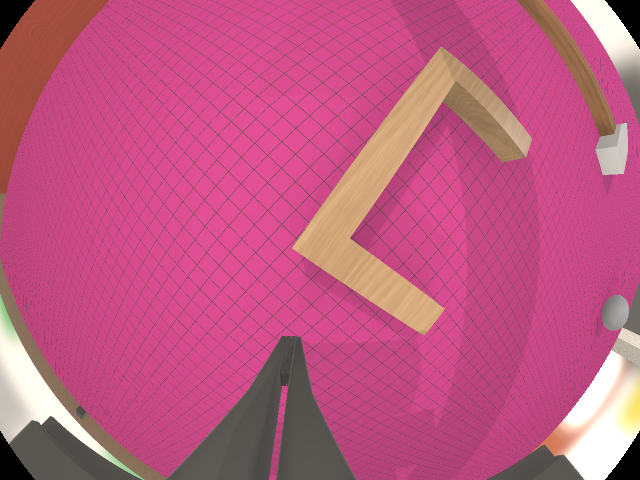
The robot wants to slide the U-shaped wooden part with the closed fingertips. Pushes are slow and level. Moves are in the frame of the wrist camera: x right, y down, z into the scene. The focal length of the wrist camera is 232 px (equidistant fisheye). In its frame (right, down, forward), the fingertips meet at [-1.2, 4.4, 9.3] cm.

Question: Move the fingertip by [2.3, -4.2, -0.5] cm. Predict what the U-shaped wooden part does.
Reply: It slides along with almost no turn.

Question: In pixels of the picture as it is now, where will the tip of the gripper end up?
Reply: [349, 244]
